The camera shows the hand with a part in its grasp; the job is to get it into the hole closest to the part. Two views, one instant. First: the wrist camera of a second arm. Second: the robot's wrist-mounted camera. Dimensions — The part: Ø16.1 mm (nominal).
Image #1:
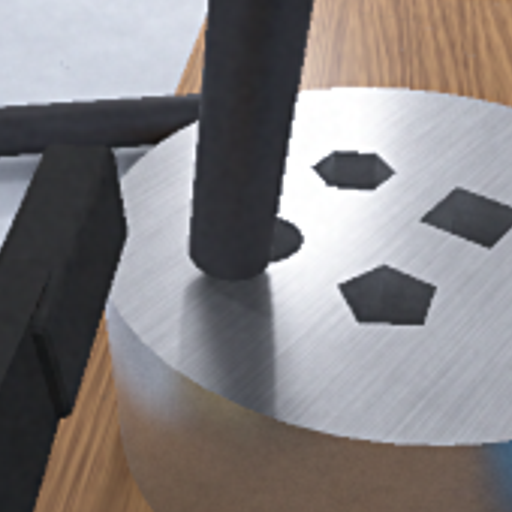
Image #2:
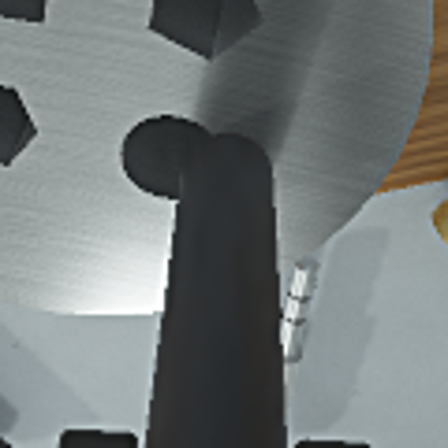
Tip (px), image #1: [230, 251]
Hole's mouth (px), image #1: [259, 238]
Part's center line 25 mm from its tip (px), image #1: [243, 146]
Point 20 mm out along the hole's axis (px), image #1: [258, 151]
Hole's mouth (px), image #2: [170, 158]
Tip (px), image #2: [226, 175]
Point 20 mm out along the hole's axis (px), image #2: [156, 221]
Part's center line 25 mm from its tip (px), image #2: [224, 237]
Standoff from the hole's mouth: 3.1 mm
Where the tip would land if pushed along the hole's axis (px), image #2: [228, 165]
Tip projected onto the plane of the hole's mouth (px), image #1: [230, 264]
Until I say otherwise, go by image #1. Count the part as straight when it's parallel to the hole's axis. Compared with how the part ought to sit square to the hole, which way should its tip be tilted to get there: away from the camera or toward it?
Toward it
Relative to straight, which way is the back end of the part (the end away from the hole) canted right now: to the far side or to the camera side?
Camera side
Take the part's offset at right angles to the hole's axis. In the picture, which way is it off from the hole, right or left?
left
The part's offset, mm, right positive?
-5.7 mm
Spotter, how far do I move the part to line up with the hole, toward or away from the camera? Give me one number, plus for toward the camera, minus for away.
-8.5 mm
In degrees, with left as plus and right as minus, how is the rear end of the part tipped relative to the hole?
-6°
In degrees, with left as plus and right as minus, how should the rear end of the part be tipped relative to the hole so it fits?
+6°
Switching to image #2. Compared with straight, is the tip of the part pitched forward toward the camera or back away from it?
The tip is pitched back away from the camera.
